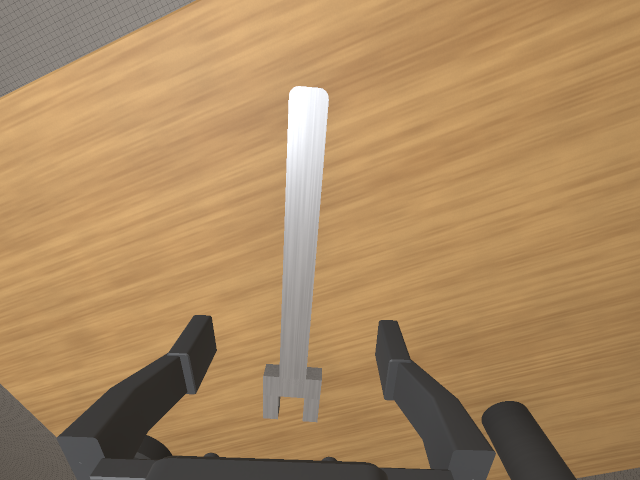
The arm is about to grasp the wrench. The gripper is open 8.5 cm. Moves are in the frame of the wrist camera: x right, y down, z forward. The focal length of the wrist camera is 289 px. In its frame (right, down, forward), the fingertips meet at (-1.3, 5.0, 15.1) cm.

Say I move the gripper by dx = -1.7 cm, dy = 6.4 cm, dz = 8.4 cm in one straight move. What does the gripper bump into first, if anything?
Nothing
